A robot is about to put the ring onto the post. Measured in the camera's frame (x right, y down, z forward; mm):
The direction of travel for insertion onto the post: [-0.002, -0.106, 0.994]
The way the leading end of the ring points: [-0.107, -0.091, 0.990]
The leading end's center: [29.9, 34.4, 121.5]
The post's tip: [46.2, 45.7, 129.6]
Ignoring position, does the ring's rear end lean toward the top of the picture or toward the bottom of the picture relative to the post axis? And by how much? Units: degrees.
1 degree up
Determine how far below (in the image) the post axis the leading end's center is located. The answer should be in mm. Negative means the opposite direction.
-12
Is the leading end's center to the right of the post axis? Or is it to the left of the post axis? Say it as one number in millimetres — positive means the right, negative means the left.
-16
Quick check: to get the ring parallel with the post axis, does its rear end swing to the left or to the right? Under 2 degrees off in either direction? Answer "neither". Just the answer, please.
left
